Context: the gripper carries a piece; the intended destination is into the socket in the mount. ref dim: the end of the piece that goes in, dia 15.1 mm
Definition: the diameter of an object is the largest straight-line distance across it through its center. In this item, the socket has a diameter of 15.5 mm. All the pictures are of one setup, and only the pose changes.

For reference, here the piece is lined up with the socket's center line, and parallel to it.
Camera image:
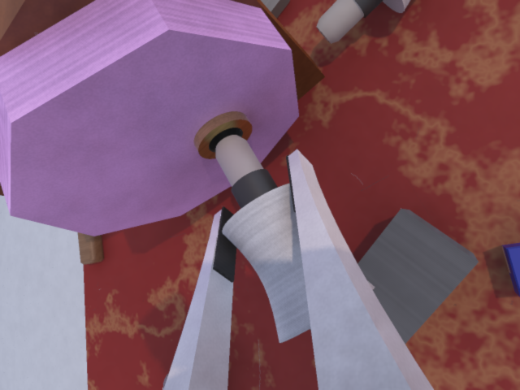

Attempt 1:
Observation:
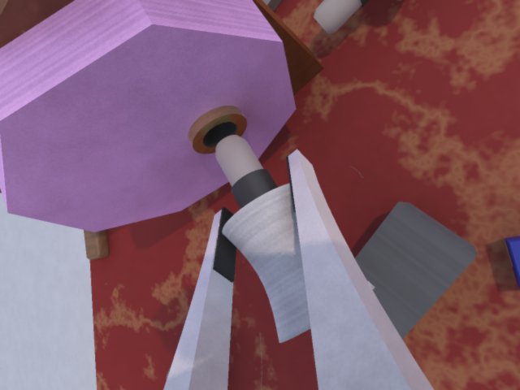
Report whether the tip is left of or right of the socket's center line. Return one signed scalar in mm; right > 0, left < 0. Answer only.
0.9
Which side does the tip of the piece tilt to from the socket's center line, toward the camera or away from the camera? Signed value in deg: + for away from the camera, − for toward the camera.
0
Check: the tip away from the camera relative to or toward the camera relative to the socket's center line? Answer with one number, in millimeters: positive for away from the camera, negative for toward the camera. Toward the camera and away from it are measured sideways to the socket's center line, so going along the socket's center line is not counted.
1.7
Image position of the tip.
(227, 143)
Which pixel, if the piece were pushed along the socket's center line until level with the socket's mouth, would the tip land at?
(223, 135)
